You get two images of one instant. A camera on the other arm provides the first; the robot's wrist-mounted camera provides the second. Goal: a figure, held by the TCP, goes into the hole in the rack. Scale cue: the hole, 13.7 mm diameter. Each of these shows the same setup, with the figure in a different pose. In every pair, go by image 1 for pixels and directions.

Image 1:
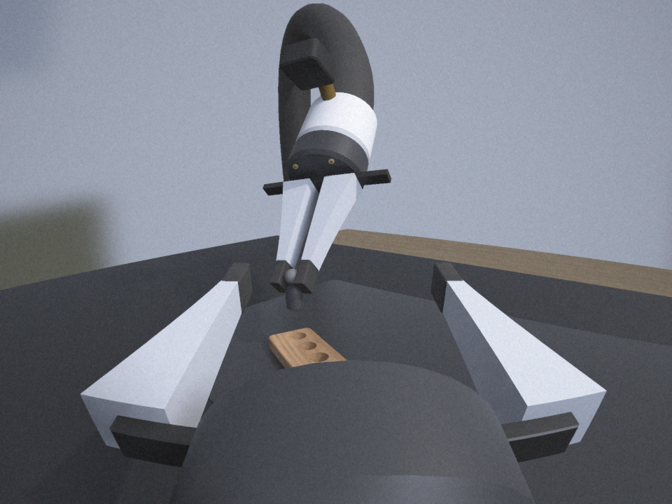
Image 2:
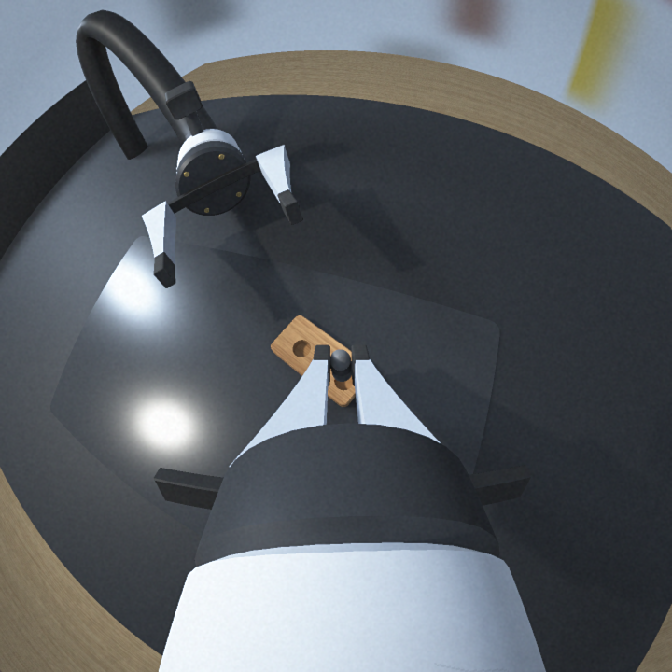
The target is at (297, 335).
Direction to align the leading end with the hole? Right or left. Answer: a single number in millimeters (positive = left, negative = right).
0
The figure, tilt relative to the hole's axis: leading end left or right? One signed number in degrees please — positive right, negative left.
0
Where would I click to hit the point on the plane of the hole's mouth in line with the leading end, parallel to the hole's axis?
(297, 335)
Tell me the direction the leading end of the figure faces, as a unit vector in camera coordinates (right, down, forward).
[0.05, 0.98, 0.21]

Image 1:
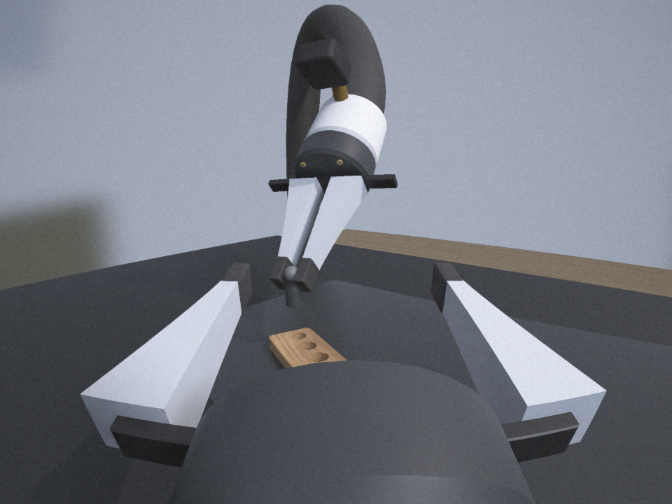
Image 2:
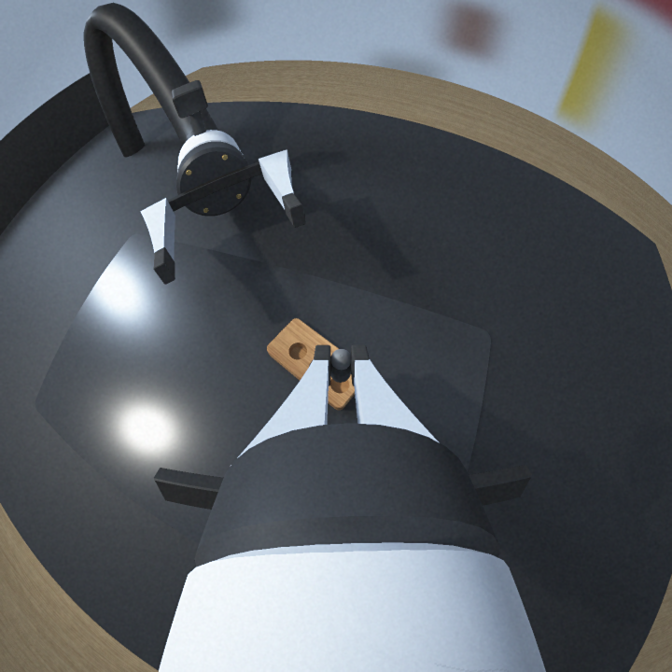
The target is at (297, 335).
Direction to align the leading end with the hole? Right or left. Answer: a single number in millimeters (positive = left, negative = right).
0
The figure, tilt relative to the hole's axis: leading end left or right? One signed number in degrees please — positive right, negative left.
0
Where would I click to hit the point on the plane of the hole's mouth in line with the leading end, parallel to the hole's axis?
(297, 335)
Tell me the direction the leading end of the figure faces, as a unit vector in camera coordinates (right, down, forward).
[0.05, 0.98, 0.20]

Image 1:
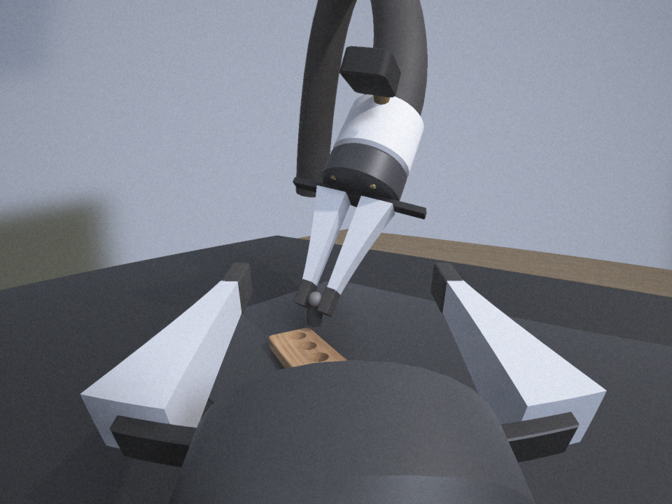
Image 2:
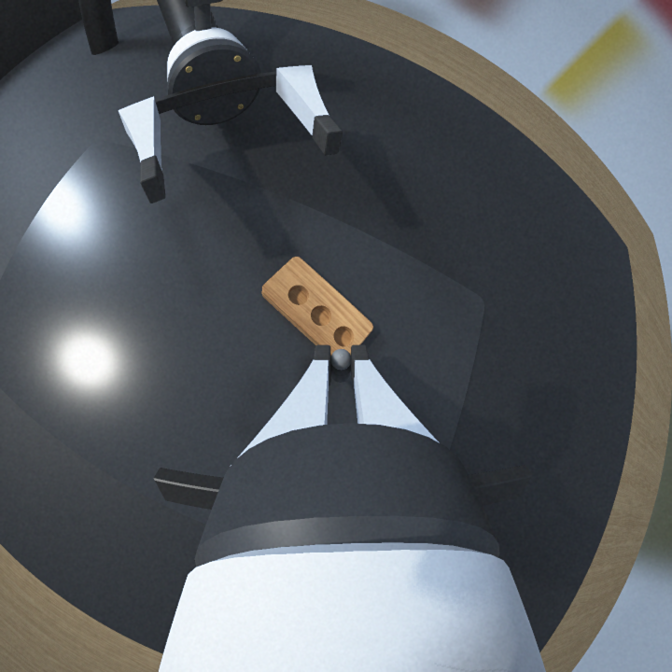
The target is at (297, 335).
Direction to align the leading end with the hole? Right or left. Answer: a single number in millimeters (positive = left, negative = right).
+14
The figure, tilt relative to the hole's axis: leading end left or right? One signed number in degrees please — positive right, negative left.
-5
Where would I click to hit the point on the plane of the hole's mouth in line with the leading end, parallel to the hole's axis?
(314, 324)
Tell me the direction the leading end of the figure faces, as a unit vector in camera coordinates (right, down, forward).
[-0.08, 0.86, 0.50]

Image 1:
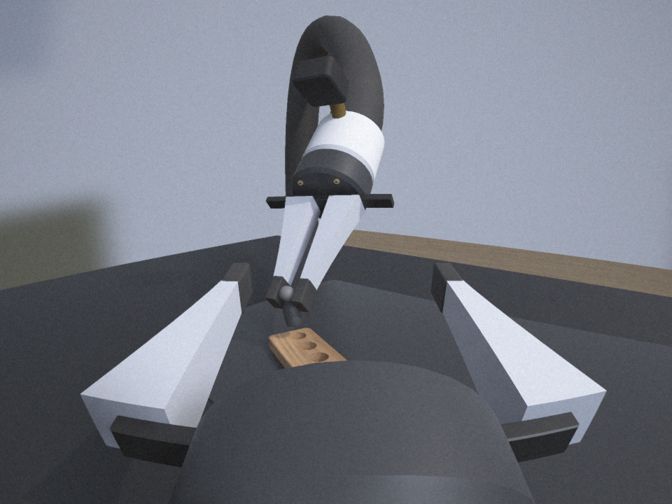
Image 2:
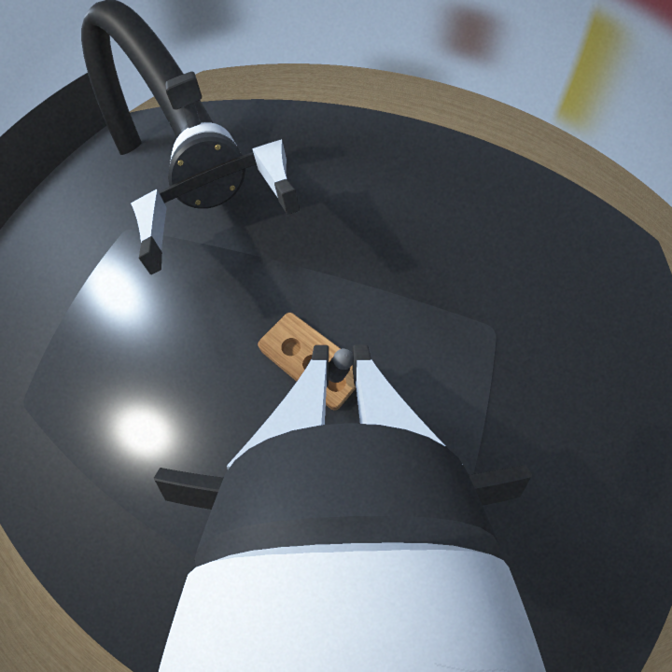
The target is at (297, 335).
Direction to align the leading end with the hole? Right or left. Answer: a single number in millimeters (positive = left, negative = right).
-1
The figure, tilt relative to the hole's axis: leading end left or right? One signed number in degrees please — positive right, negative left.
+9
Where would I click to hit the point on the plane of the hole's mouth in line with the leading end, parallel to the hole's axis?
(296, 337)
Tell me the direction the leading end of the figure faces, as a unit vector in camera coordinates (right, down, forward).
[0.22, 0.97, 0.13]

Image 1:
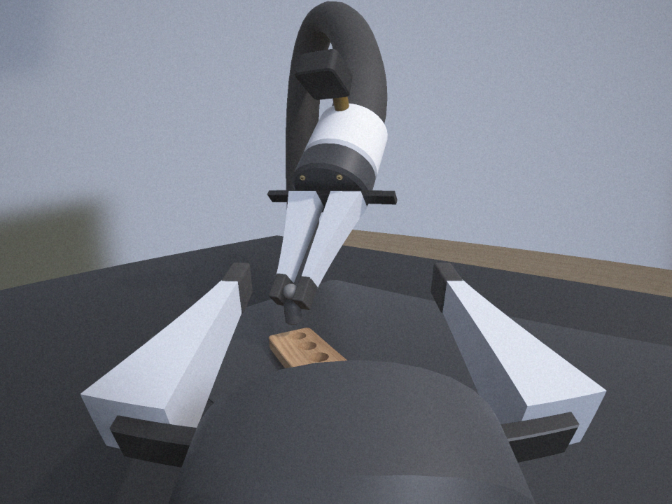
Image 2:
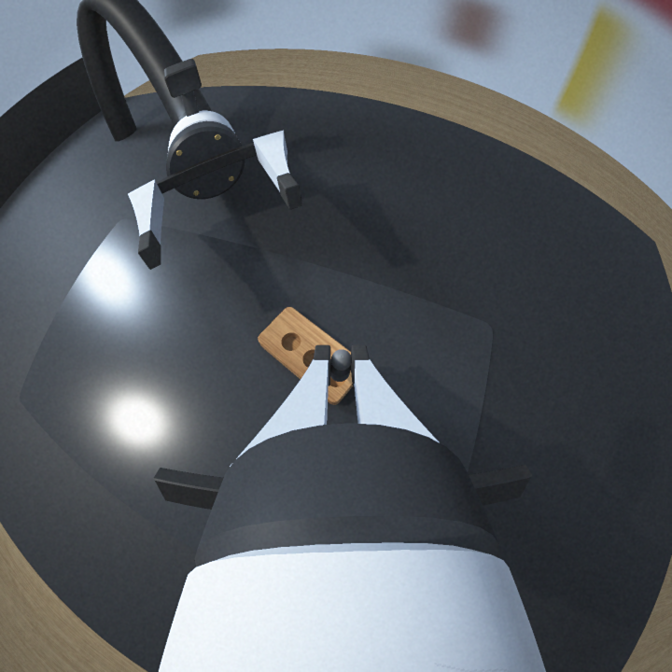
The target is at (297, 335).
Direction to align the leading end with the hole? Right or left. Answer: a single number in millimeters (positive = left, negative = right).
-2
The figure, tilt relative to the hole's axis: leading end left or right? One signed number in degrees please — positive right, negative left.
0
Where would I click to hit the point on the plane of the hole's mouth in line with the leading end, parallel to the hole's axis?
(294, 335)
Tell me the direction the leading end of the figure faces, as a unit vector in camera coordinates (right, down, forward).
[0.05, 0.98, 0.20]

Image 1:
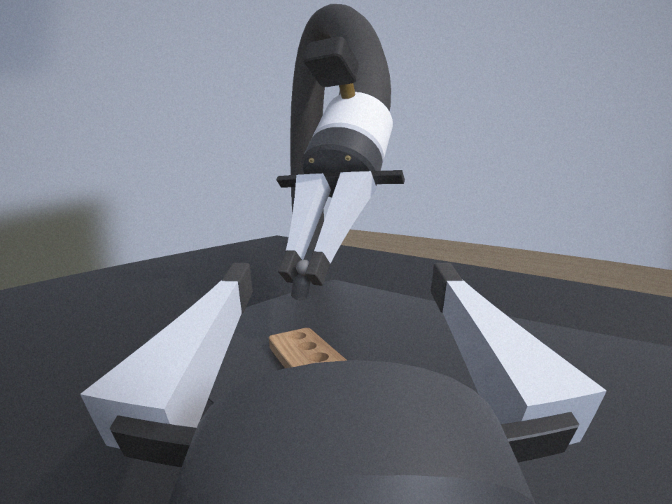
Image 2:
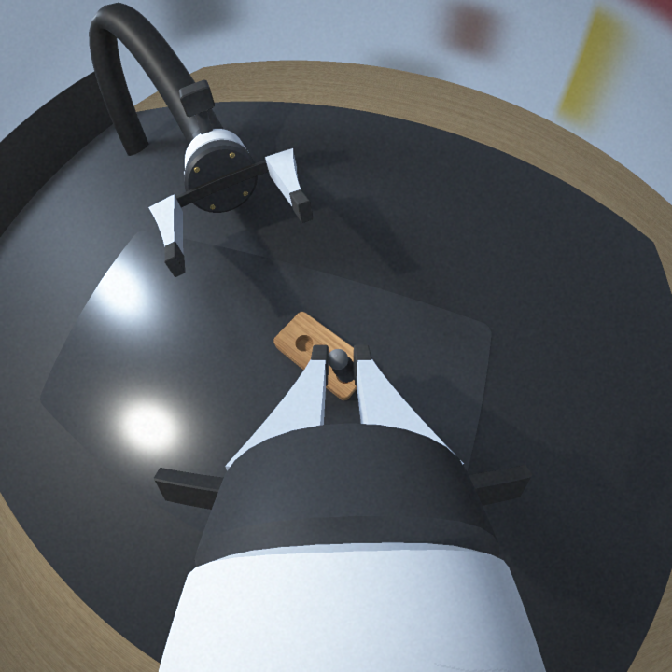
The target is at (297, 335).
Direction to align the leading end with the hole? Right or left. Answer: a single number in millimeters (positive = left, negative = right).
+4
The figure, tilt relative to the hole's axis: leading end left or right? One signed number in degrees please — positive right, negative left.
-12
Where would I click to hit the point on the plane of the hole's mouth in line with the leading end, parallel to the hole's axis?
(302, 331)
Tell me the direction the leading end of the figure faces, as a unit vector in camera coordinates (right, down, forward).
[-0.18, 0.93, 0.31]
